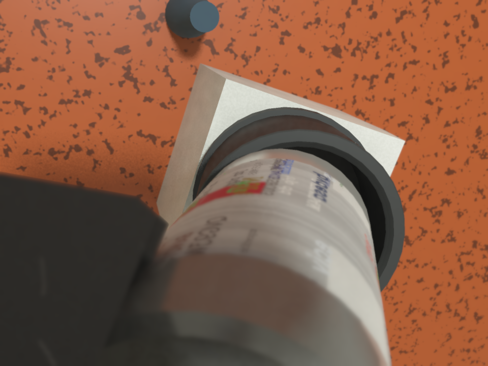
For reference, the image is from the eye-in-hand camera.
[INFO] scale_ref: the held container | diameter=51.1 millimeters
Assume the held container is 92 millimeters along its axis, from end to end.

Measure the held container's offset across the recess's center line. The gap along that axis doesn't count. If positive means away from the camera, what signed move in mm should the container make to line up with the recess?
+5.4 mm

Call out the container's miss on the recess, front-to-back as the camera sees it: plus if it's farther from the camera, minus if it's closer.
-5.4 mm

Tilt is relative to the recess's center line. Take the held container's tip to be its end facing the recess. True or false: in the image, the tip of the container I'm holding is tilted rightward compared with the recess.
True
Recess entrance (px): [297, 236]
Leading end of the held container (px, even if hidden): [281, 231]
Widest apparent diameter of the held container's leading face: 159 px
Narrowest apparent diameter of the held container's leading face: 146 px
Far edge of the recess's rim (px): [320, 314]
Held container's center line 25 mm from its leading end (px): [270, 268]
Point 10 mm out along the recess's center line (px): [301, 248]
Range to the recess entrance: 16.0 cm
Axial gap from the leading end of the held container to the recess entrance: 6.1 mm
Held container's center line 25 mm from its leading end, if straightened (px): [290, 265]
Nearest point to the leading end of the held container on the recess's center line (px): [299, 244]
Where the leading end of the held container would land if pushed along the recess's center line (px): [280, 224]
